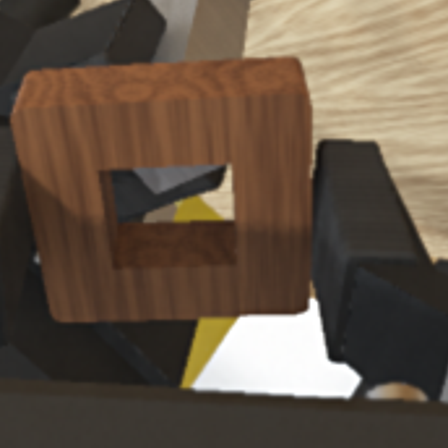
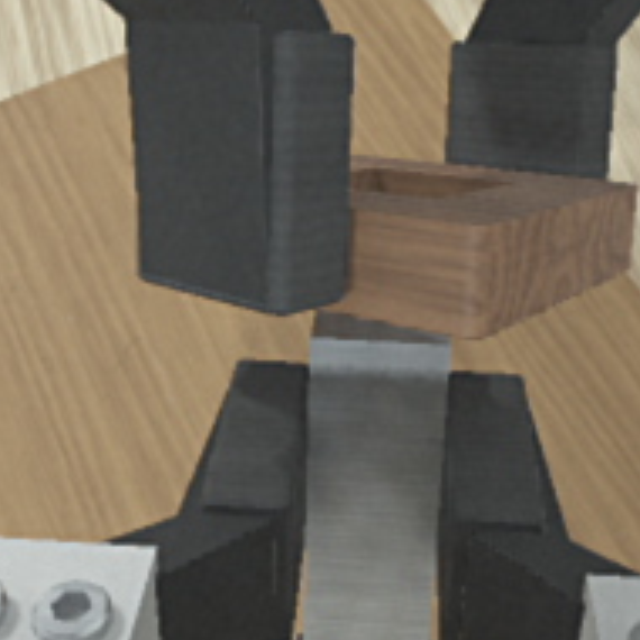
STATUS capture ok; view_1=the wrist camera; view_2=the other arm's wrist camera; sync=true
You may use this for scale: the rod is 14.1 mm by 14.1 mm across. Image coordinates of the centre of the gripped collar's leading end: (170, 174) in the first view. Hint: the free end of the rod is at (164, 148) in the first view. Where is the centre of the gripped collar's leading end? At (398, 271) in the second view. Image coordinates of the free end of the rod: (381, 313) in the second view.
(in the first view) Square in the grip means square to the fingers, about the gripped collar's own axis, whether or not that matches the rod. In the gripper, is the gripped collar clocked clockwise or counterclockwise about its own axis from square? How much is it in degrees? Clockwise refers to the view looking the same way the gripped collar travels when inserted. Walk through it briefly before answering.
Across its leading end, its midline runs from (43, 180) to (302, 169)
Square in the fingers, that would run from (41, 169) to (302, 179)
So it's rolled about 6° counterclockwise
=> 6° counterclockwise
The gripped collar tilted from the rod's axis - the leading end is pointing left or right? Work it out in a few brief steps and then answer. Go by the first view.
Leading end at (170, 174)
10 mm back along its center line: (169, 221)
If it were straight, that would be at (160, 226)
The difference has a component of 8.1 px right
At about 7.39 px/mm, that's 8.1 / 7.39 = 1.1 mm
Its tail end leans asin(1.1 / 10) = 6° that way, so its leading end points left
=> left
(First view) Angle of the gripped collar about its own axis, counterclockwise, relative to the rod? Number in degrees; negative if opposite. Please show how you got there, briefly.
Across its leading end, its midline runs from (43, 180) to (302, 169)
Matched to the rod, that would run from (70, 230) to (282, 112)
So it's rolled about 31° clockwise
=> -31
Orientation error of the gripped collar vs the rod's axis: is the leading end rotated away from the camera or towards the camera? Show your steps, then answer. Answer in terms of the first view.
If it were straight, the gripped collar would be seen about 45° from end-on
It's seen about 38° from end-on
Its tail end leans 45 - 38 = 7° towards the camera, so its leading end points away from the camera
=> away
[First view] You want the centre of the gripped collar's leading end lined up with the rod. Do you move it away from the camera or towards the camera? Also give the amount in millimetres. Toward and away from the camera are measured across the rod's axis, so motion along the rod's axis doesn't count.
0.6 mm towards
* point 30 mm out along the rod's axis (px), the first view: (126, 315)
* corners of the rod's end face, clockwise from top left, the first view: (100, 134), (174, 97), (229, 162), (155, 194)
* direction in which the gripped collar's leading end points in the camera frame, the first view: [0.06, -0.48, 0.88]
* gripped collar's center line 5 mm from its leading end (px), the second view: (400, 224)
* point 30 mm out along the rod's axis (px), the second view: (395, 29)
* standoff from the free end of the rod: 4.6 mm
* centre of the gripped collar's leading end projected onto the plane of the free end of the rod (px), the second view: (396, 311)
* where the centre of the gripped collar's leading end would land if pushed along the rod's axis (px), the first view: (175, 153)
